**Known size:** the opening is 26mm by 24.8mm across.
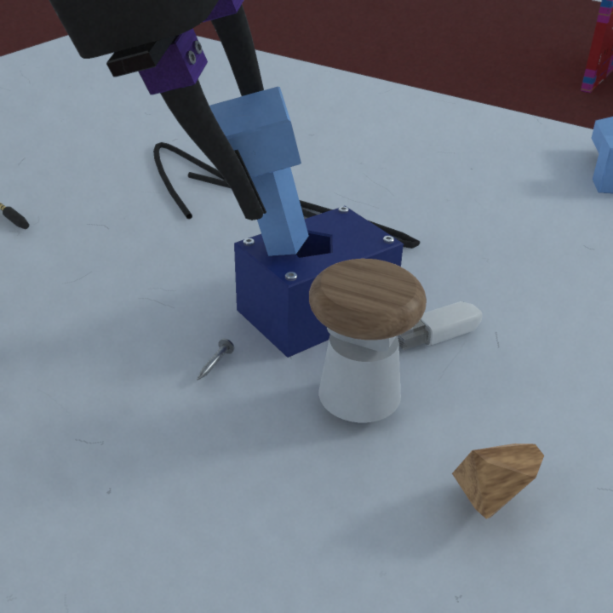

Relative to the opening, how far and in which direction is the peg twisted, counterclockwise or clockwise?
It's twisted 27° clockwise.

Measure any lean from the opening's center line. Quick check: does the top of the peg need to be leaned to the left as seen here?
No.

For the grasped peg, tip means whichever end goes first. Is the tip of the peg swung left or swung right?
It's swung right.

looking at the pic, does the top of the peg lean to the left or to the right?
left

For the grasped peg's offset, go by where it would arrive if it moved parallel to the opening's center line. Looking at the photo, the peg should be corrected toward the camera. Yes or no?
No

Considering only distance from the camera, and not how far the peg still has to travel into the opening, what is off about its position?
It is too close to the camera

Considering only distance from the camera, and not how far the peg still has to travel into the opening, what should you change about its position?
Move it farther from the camera

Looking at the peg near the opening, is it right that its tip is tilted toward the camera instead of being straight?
No

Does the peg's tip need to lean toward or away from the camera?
It needs to lean toward the camera.

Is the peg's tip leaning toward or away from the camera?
It's leaning away from the camera.

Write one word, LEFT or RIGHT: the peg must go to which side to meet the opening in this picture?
RIGHT

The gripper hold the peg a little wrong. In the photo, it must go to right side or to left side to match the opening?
Right side

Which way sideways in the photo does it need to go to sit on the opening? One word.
right
